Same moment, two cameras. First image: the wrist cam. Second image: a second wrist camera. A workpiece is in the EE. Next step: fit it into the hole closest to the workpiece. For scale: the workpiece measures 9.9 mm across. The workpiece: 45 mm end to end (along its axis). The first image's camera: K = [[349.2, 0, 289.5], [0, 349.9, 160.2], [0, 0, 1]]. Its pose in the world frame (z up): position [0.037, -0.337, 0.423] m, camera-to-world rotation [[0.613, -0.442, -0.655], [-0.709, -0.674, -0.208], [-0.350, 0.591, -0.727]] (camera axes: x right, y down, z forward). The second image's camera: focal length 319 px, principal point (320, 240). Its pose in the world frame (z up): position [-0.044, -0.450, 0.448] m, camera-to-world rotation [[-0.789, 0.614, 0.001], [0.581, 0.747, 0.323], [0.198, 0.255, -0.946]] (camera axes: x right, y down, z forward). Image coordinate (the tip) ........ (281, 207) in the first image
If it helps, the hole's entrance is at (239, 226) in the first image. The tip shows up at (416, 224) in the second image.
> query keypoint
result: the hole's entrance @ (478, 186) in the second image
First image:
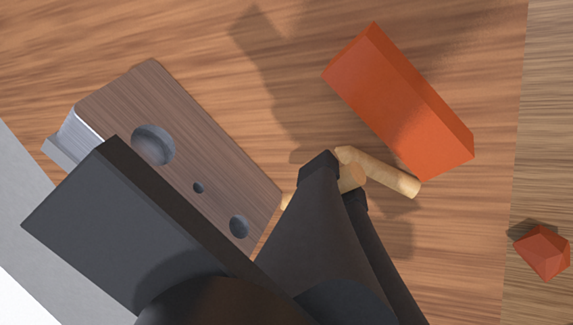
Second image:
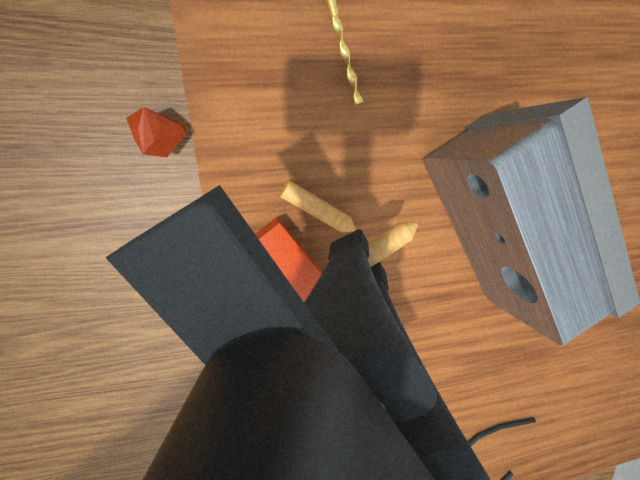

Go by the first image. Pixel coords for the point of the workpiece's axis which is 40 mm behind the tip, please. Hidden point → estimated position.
(348, 177)
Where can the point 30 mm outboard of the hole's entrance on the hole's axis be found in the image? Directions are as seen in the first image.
(276, 209)
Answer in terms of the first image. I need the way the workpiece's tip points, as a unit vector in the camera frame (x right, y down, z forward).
[-0.67, 0.38, 0.63]
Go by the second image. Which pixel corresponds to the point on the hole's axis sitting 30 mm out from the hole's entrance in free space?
(423, 222)
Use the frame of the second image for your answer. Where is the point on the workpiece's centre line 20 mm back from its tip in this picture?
(379, 248)
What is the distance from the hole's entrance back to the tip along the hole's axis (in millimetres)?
32.7 mm
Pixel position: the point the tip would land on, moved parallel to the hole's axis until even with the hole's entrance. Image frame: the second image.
(476, 185)
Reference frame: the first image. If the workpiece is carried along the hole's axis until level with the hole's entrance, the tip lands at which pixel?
(241, 226)
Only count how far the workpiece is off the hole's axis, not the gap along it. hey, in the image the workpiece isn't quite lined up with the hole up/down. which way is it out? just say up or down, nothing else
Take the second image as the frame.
up
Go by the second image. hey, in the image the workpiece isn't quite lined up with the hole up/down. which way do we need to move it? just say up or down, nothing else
down
